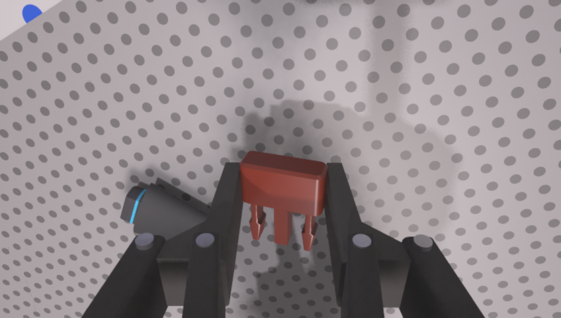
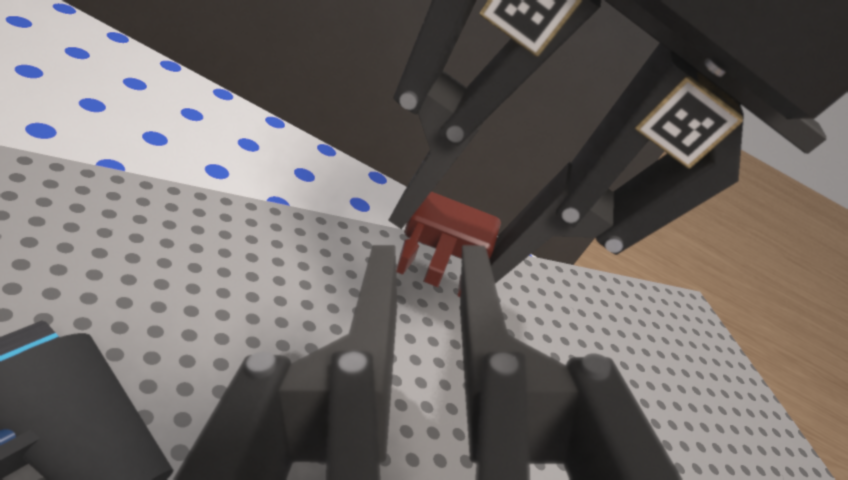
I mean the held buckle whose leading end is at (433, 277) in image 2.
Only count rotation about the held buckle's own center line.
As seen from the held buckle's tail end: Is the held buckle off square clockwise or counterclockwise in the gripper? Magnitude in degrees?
Clockwise, 16°
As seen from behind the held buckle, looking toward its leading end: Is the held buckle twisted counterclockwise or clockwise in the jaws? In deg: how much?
Clockwise, 16°
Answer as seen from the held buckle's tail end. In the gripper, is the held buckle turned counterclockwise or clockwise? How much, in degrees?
Clockwise, 16°
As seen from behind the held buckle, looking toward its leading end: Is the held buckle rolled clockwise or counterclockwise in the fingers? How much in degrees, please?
Clockwise, 16°
